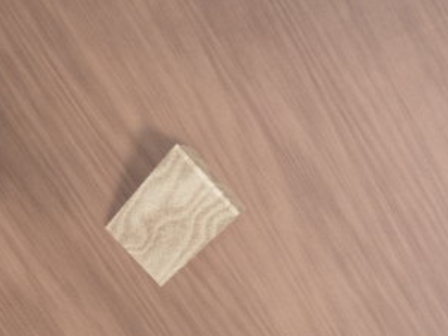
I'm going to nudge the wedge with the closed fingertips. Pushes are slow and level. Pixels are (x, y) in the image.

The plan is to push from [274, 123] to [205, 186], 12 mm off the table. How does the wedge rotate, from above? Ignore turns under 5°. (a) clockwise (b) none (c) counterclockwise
b
